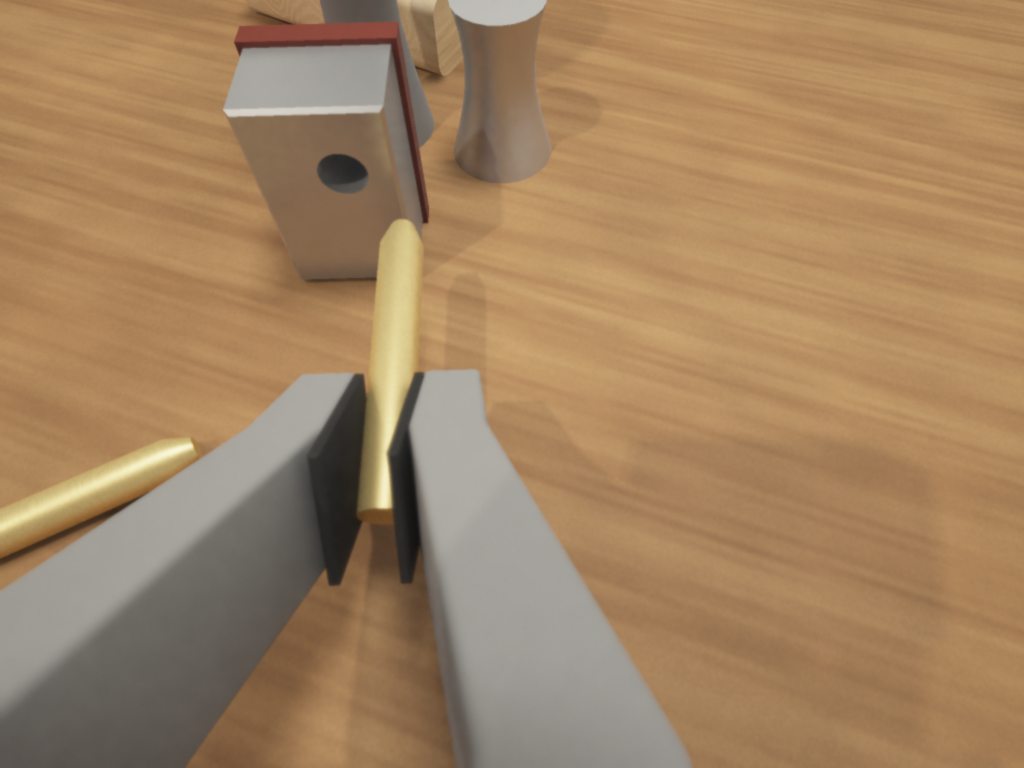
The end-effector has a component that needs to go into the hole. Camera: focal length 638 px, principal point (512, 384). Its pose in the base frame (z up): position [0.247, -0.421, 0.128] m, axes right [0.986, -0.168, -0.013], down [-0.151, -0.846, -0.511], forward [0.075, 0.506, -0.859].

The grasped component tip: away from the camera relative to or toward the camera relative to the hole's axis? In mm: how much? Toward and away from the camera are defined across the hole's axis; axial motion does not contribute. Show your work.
Leading end at (403, 227), hole at (343, 174)
Gap along the axis ≈ 7.9 mm
Pushed straight in, it lands at (405, 201)
Its miss has a component of 15.2 px away from the camera
Scale that way ≈ 3.49 px/mm
Offset = 15.2 / 3.49 = 4.4 mm
=> away, 4.4 mm
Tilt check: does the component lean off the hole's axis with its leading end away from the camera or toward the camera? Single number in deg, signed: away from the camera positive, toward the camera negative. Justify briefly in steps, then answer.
If it were straight, the component would be seen about 46° from end-on
It's seen about 47° from end-on
Its back end leans 47 - 46 = 1° away from the camera, so its leading end points toward the camera
=> -1
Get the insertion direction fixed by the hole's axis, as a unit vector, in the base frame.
[0.14, 0.99, 0.00]
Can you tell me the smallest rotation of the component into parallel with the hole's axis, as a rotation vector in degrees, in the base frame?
[-2, 0, -1]
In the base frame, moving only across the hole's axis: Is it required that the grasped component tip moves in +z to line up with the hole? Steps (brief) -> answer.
Move right ≈ -13.7 mm, along [0.95, -0.14, -0.28]
Move away from the camera ≈ -4.4 mm, along [-0.28, 0.04, -0.96]
z: -13.7 × -0.28 + -4.4 × -0.96 = 8.1 mm
=> yes
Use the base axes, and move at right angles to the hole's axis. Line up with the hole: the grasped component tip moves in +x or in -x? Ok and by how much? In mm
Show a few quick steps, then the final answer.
Move right ≈ -13.7 mm, along [0.95, -0.14, -0.28]
Move away from the camera ≈ -4.4 mm, along [-0.28, 0.04, -0.96]
x: -13.7 × 0.95 + -4.4 × -0.28 = -11.8 mm
=> -x, 11.8 mm
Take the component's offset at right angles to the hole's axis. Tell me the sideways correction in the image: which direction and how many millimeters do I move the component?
Left, 13.7 mm
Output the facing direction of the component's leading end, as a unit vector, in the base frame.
[0.13, 0.99, 0.03]
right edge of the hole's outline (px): (368, 179)
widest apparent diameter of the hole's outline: 53 px
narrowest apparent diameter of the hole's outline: 38 px
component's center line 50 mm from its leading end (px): (389, 439)
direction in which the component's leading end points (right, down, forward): [-0.03, -0.87, 0.49]
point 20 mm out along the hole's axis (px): (331, 245)
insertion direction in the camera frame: [-0.02, -0.86, 0.51]
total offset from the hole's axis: 14.4 mm
